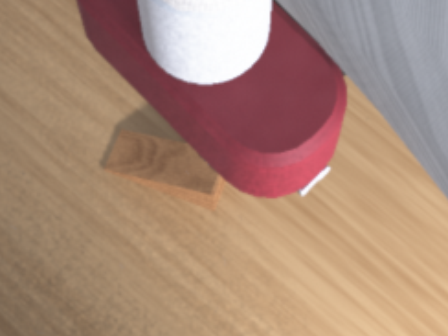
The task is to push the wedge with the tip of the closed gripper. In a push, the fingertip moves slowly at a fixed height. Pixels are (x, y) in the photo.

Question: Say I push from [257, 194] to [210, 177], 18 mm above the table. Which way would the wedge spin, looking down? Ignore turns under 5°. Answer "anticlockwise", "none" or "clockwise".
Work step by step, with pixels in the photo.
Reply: In the photo, it goes mostly left.
The center of mass is at [182, 170].
The push's line passes through the center of mass.
Pushing left, through the center of mass, slides it with almost no turn.
Answer: none
